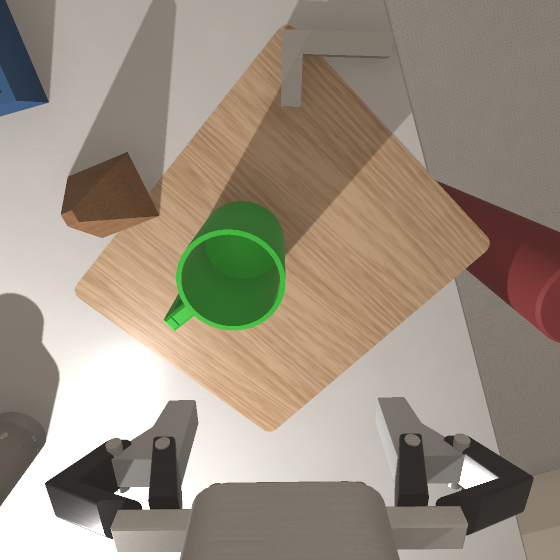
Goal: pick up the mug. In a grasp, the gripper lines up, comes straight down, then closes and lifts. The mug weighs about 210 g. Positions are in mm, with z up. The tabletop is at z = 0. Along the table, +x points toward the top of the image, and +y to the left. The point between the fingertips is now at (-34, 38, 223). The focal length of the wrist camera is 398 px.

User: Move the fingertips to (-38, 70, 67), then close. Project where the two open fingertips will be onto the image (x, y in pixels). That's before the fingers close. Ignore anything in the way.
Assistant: (195, 270) and (284, 269)

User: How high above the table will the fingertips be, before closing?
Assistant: 67 mm

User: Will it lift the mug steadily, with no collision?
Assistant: No.
